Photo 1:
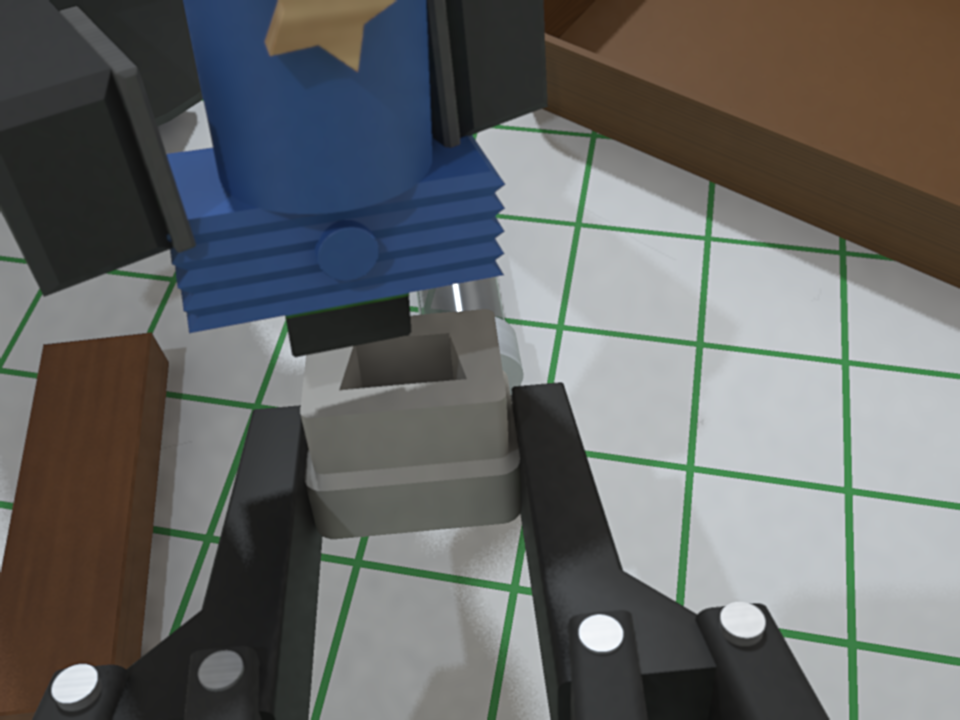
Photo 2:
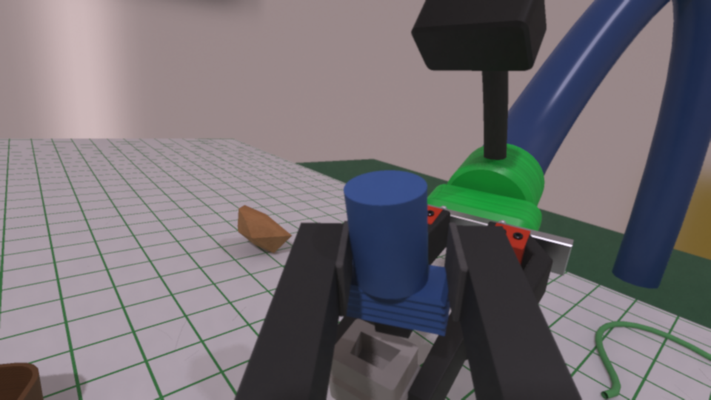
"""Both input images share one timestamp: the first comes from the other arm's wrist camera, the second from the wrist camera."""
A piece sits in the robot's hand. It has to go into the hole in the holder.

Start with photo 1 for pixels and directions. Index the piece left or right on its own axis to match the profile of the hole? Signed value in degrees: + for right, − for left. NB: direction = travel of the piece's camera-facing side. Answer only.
-13
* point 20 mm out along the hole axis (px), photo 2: x=370, y=310
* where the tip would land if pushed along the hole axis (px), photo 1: x=357, y=390
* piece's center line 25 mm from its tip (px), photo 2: x=390, y=269
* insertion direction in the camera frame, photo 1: [0.05, 0.76, 0.64]
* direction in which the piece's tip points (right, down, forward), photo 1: [0.00, 0.77, 0.64]
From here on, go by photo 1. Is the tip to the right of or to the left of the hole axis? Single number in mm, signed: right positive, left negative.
-6.5
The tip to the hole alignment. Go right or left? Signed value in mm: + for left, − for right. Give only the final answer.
-6.5
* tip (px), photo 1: x=346, y=327
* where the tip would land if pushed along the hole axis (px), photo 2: x=395, y=346
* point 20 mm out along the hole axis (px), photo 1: x=385, y=235
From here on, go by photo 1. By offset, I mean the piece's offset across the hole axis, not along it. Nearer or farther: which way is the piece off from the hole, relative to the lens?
Nearer
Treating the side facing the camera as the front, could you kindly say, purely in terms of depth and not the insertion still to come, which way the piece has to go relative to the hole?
Toward the back
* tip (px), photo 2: x=395, y=326
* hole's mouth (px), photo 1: x=402, y=360
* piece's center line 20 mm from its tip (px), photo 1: x=329, y=185
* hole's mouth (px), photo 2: x=373, y=350
